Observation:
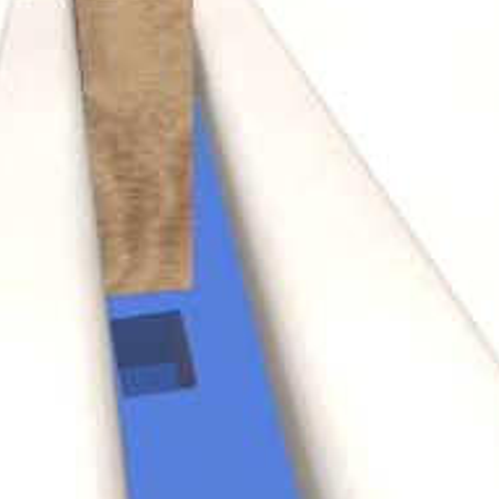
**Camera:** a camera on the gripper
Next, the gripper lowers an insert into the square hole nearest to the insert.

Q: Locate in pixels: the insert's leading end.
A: (140, 249)

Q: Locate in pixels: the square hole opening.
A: (152, 352)

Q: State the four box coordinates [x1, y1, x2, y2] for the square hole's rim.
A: [108, 309, 197, 398]

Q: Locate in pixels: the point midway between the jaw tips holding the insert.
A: (124, 4)

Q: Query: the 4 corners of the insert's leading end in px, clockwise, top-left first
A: (92, 213), (177, 205), (192, 288), (101, 295)

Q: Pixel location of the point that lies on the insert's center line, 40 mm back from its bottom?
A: (131, 40)

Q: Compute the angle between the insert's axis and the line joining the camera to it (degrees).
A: 30°

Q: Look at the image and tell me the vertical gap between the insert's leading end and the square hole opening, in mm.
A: 40 mm

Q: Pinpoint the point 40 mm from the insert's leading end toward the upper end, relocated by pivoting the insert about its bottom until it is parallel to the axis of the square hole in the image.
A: (149, 86)

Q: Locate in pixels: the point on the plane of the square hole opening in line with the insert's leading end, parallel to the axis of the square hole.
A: (134, 359)

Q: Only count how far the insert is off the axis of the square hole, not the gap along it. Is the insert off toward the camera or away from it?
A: toward

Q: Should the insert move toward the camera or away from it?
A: away

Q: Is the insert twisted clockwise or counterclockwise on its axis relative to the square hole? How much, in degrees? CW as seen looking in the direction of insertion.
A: clockwise, 4°

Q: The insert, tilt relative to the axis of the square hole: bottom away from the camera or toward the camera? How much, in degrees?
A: toward, 7°

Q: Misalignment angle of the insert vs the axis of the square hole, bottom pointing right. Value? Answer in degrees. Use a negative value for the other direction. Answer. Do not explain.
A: 3

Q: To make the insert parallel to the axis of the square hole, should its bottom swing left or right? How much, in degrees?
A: left, 3°
